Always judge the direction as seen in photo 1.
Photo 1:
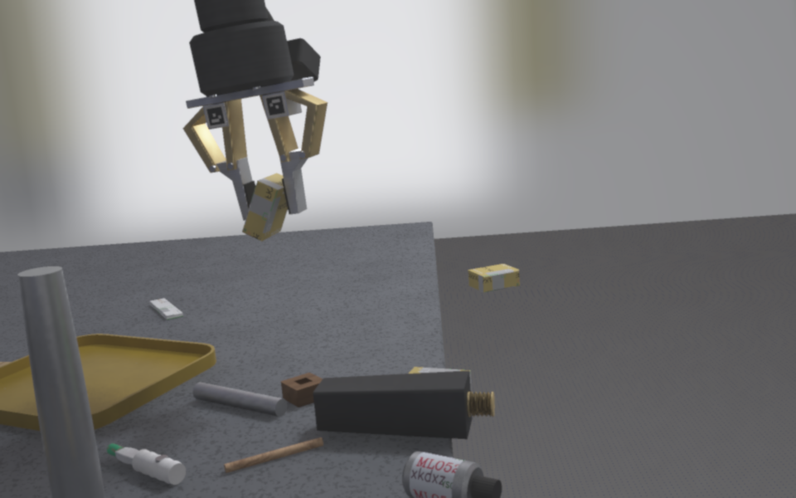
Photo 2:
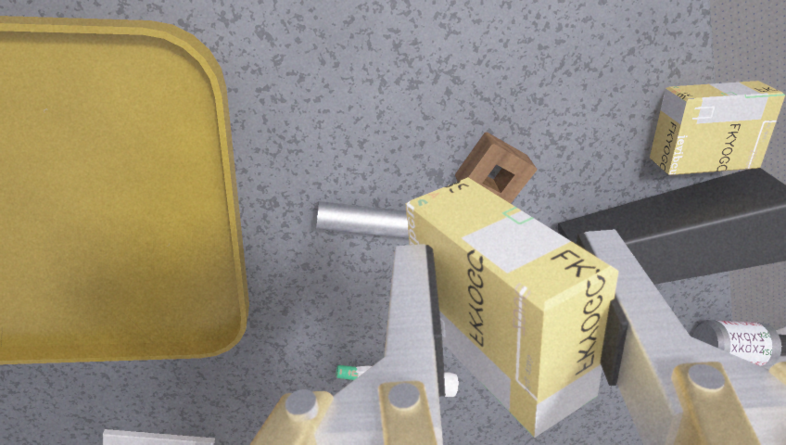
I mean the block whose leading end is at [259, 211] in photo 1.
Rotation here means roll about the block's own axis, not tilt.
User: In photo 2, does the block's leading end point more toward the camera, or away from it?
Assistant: away
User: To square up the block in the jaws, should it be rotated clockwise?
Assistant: no
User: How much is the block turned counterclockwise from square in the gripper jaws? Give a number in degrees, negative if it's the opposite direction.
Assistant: -31
